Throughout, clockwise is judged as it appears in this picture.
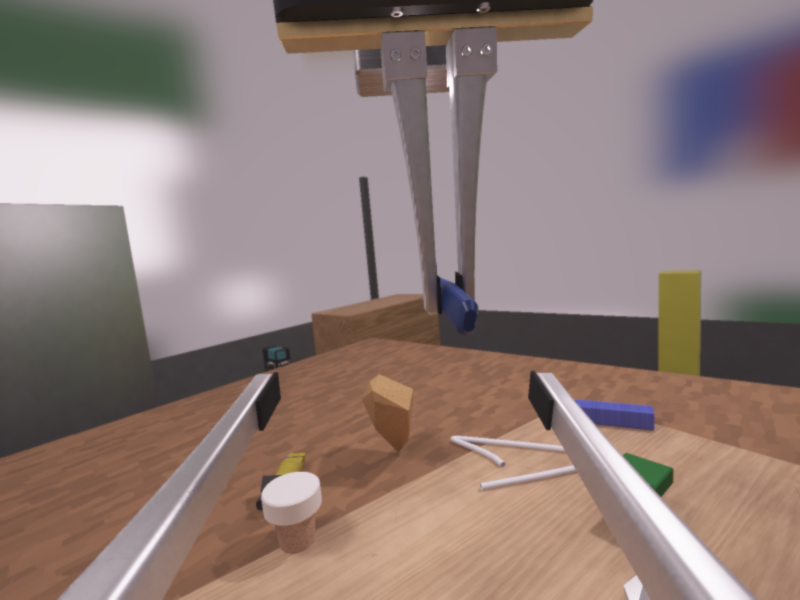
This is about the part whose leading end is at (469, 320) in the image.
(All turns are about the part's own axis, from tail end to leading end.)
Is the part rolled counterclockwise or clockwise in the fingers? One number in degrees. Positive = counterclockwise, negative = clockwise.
-12
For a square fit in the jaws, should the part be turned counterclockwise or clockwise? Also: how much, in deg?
counterclockwise, 12°
